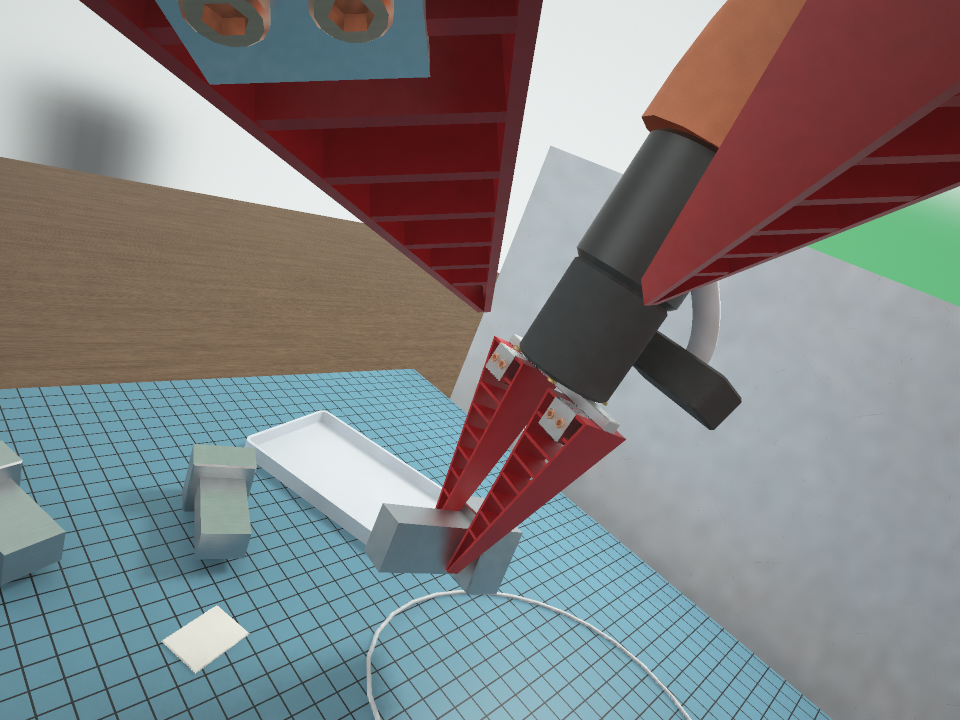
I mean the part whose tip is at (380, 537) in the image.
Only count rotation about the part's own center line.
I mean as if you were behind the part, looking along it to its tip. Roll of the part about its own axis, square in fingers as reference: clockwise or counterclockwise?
Clockwise

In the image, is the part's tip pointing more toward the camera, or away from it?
Toward
